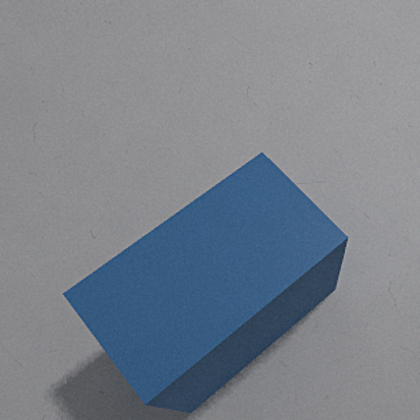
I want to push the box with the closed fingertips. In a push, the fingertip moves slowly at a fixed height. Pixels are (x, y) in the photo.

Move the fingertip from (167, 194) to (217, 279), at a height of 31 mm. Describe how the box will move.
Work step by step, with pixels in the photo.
In the photo, it goes mostly down.
The center of mass is at (224, 291).
The push's line passes through the center of mass.
Pushing down, through the center of mass, slides it with almost no turn.
Answer: It slides along with almost no turn.
